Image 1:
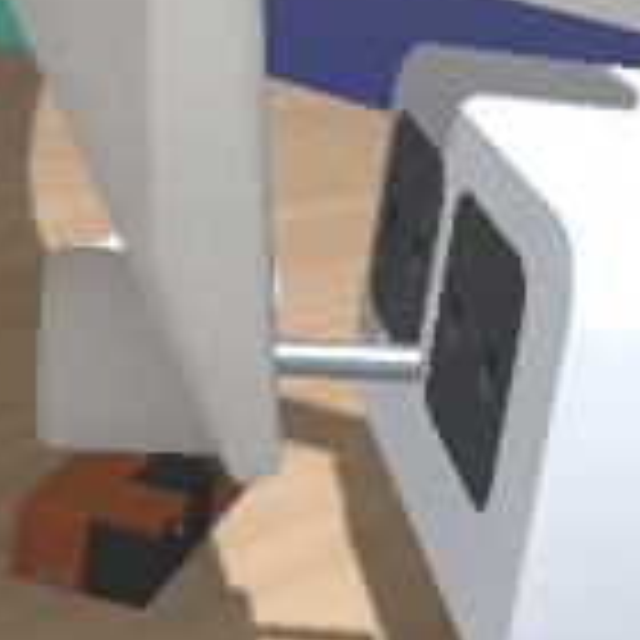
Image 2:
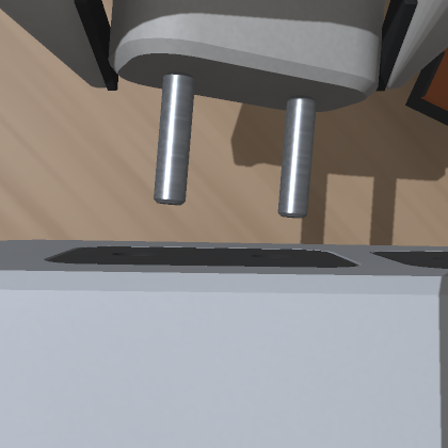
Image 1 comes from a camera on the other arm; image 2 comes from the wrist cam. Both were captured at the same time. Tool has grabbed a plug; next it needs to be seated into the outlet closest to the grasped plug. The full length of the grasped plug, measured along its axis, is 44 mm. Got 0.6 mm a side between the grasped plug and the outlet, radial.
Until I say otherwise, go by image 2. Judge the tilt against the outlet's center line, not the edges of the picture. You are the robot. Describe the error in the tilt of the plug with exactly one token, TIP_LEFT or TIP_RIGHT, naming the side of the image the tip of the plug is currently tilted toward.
TIP_LEFT
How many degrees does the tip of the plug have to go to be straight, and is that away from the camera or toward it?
4°, away from the camera
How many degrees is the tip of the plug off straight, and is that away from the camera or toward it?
4°, toward the camera
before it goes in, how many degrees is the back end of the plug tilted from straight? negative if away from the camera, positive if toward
-4°
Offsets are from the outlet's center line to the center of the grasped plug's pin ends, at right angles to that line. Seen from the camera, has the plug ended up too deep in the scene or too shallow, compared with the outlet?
Too deep
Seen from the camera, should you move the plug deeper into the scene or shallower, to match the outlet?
Shallower
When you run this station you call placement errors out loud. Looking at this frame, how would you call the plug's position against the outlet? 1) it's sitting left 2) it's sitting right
2
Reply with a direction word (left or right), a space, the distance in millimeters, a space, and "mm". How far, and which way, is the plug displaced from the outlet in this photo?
right 3.8 mm
